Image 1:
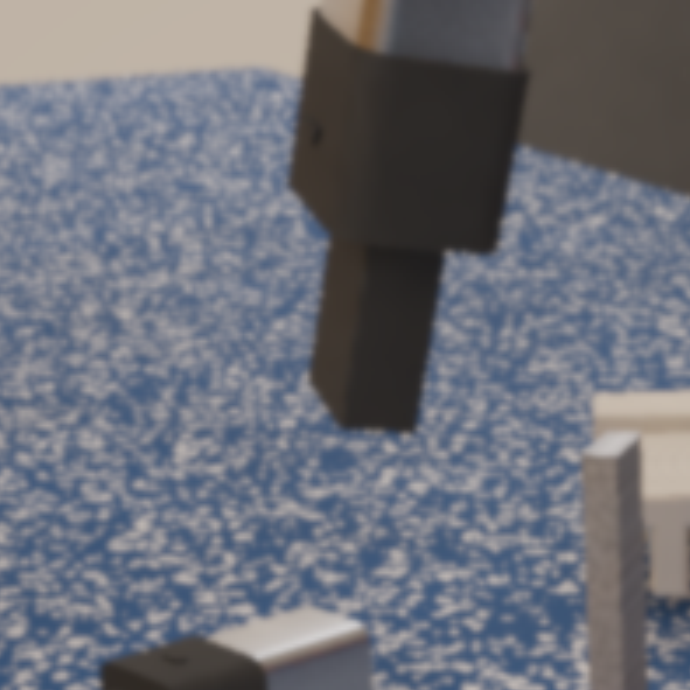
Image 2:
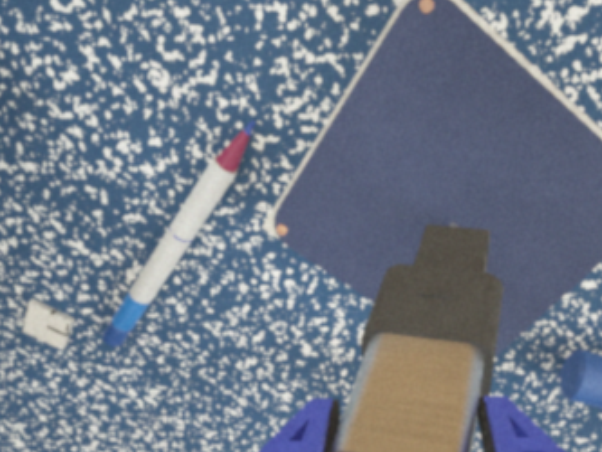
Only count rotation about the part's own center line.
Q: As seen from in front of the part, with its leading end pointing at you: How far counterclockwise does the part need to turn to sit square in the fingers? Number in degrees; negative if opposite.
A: 2
